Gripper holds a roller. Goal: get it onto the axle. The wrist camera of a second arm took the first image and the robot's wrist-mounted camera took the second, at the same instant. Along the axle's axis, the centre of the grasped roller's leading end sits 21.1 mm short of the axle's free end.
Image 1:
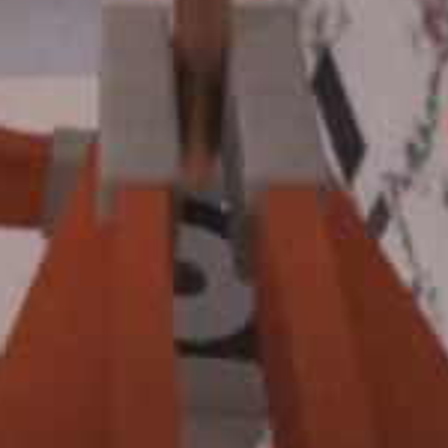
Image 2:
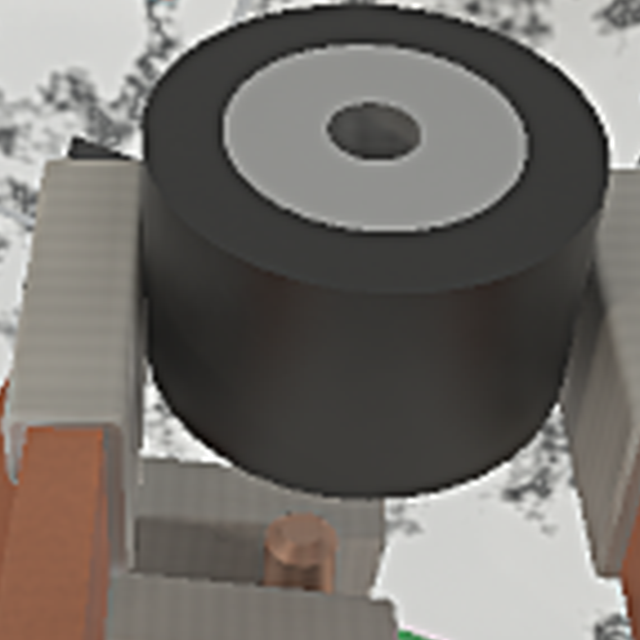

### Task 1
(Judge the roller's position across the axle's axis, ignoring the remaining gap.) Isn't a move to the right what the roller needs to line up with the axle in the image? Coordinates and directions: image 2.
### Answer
No
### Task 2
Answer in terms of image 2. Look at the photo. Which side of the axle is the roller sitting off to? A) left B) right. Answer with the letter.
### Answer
B
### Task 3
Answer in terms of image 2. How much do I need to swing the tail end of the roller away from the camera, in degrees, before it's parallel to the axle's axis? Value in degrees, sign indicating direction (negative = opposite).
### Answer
+6.8
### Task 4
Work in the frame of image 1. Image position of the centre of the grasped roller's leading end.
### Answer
(183, 277)
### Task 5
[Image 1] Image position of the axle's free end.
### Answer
(191, 176)
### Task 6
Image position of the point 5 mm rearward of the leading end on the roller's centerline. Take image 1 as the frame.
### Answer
(177, 303)
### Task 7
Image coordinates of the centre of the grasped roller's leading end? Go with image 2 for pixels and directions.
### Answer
(353, 340)
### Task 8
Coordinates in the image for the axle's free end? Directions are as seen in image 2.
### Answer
(302, 528)
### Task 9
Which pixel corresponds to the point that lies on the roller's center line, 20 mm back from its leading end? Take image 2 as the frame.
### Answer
(372, 145)
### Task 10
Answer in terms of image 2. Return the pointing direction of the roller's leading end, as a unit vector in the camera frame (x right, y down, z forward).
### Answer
[-0.03, 0.78, 0.63]
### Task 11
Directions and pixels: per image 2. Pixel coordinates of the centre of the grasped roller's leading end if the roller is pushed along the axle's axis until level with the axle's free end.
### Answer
(336, 529)
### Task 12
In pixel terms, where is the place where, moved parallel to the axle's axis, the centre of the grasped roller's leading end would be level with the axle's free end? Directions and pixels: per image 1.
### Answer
(190, 160)
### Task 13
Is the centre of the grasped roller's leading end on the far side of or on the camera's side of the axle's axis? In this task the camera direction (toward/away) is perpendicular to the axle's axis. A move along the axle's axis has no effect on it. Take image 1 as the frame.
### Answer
Far side
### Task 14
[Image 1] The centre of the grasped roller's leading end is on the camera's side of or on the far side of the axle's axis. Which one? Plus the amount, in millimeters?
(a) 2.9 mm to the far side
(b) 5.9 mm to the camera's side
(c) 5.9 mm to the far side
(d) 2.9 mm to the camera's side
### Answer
a
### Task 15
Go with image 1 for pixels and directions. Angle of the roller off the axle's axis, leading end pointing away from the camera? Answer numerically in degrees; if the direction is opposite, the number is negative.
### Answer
+1.4
